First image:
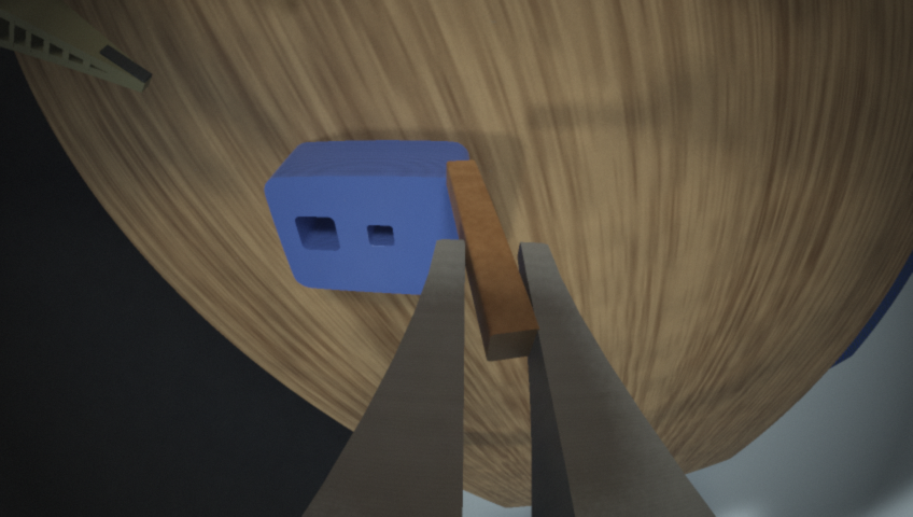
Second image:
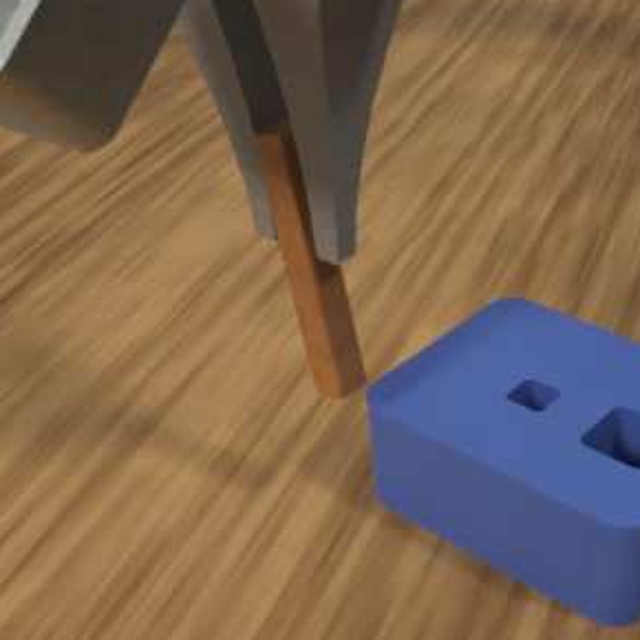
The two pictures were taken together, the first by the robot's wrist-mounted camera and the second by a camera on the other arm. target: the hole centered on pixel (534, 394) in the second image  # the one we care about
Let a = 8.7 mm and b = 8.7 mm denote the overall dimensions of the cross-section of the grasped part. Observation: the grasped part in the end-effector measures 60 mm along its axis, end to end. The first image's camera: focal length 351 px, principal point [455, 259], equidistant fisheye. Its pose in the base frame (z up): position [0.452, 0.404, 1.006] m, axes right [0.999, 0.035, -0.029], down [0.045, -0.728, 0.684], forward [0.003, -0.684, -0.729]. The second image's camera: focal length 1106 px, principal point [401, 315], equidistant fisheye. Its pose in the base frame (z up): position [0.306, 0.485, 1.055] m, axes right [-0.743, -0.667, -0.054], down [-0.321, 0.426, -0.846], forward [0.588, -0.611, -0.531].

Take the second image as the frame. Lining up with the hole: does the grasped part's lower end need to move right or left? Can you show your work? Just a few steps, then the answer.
Tip at [341, 386], hole at [534, 394]
Gap along the axis ≈ 7.8 mm
Pushed straight in, it lands at [344, 415]
Its miss has a component of 190.7 px left
Scale that way ≈ 4.45 px/mm
Offset = 190.7 / 4.45 = 42.9 mm
Answer: Right

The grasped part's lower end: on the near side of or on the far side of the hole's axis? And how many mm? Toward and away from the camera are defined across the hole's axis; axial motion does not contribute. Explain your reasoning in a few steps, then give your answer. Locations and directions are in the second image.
The second image: tip at [341, 386], hole at [534, 394]
The first image: tip at [460, 173], hole at [380, 236]
Let g be the gap along the axis, d the offset away from the second image's camera, and s the offset to the right in the second image
s ≈ -42.8 mm
In the second image it looks 0.8 mm out along the axis: 0.81 g + 0.59 d + 0.06 s = 0.8
In the first image it looks 17.0 mm across the axis (right is positive): 0.87 d - 0.49 s = 17.0
Solving: g = 7.5 mm, d = -4.6 mm
Answer: Near side, 4.6 mm

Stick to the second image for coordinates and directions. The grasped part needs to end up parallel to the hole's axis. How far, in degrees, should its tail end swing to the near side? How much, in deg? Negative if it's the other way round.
6

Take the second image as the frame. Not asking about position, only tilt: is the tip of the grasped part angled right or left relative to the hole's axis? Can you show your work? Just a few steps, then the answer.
Tip at [341, 386]
50 mm back along its center line: [291, 173]
If it were straight, that would be at [320, 179]
The difference has a component of 32.1 px left
At about 4.99 px/mm, that's 32.1 / 4.99 = 6.4 mm
Its tail end leans asin(6.4 / 50) = 7° that way, so its tip points right
Answer: Right

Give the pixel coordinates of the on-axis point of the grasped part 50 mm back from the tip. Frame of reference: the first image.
[500, 303]

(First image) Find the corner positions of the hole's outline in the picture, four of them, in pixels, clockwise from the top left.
[366, 225], [392, 226], [394, 246], [369, 245]

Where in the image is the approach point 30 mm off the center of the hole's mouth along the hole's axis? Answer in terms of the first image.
[363, 296]

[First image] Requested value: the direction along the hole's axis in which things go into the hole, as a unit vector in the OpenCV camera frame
[0.03, -0.68, 0.73]

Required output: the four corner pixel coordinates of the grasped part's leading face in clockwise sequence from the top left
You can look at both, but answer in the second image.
[314, 391], [341, 373], [369, 381], [341, 400]

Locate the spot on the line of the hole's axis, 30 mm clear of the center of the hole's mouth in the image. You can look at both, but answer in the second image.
[535, 279]

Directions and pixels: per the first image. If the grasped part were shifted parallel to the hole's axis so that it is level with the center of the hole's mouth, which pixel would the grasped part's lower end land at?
[461, 161]

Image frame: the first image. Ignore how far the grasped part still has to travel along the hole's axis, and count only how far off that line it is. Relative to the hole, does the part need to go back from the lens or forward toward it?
Back from the lens, 37.1 mm.

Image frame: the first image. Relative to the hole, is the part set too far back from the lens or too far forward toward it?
Too far forward toward the lens, 37.1 mm.

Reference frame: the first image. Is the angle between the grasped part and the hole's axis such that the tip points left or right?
Left

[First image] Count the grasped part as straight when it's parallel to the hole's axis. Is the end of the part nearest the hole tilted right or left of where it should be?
left
